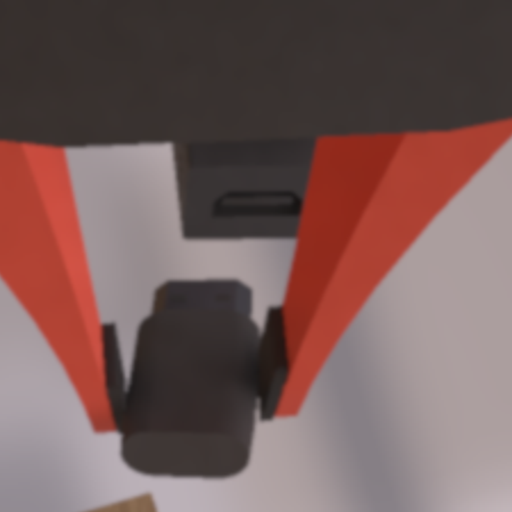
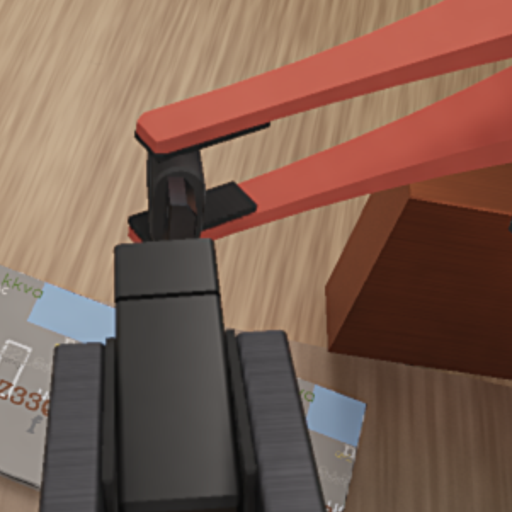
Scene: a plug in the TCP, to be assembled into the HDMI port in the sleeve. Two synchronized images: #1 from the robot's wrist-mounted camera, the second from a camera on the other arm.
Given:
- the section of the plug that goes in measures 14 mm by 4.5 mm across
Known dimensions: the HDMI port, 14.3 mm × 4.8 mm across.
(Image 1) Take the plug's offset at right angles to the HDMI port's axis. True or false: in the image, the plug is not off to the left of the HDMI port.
False
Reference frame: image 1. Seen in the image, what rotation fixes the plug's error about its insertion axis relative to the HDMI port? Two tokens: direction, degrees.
clockwise 7
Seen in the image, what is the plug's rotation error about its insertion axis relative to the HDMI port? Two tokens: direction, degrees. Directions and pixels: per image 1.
anticlockwise 7
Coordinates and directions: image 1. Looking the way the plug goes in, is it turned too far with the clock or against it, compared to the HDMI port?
Against it
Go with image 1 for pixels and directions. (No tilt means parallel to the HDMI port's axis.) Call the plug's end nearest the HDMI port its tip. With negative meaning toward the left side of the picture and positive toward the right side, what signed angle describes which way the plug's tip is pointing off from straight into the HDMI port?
+9°
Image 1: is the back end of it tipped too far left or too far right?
left
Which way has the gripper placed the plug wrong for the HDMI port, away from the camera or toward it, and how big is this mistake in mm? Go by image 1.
Toward the camera, 5.4 mm.
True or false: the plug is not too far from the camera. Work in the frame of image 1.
True
